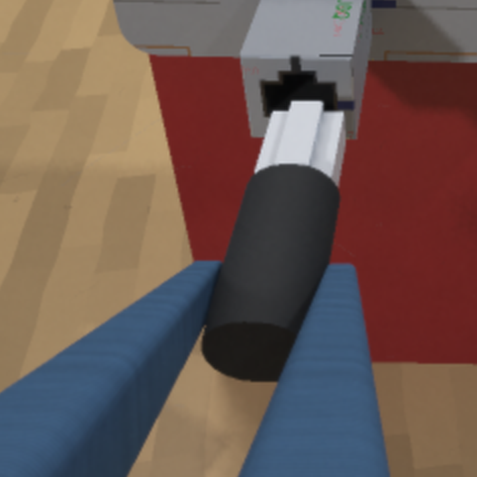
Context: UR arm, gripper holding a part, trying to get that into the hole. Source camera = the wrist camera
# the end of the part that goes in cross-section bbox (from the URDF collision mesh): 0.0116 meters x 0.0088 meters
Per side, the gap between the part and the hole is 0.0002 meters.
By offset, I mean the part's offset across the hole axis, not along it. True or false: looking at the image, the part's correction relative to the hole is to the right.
False

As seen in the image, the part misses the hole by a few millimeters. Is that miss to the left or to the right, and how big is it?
To the right, 2.8 mm

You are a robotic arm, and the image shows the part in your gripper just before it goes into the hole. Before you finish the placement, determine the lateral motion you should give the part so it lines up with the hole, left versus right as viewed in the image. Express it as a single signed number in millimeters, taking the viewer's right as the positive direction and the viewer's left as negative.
-2.8 mm

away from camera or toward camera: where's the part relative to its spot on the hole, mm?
toward camera, 1.3 mm

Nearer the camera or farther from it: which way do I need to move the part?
Farther from it.

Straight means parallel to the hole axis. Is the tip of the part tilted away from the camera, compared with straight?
No
